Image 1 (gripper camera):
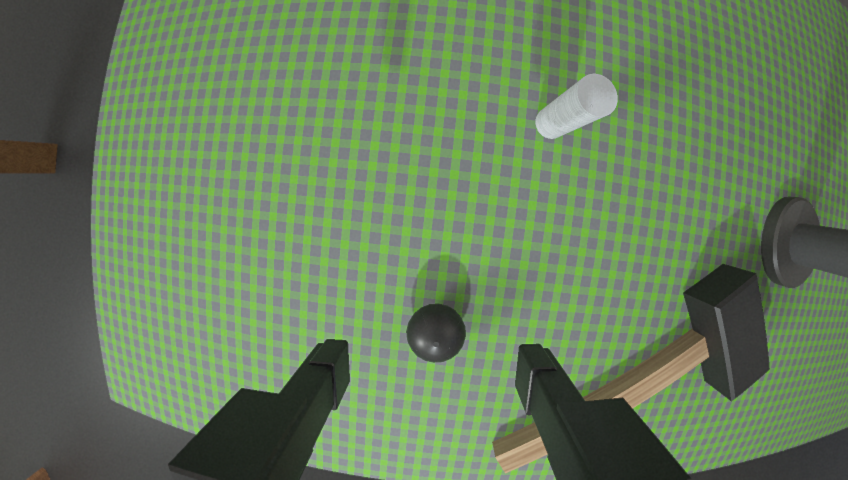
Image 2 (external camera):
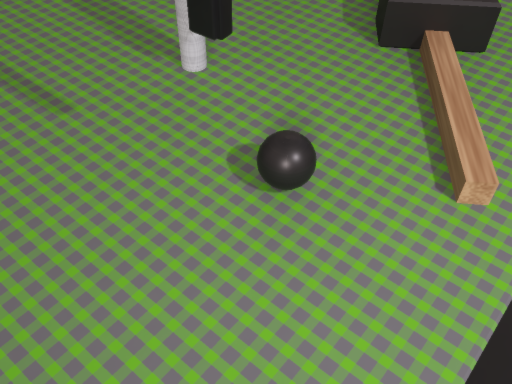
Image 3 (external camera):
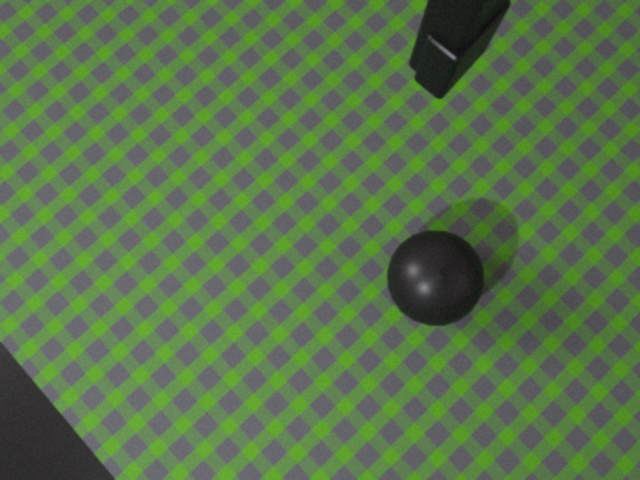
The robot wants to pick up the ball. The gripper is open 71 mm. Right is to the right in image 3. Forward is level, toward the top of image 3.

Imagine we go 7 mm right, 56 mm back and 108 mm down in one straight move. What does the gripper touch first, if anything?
The ball
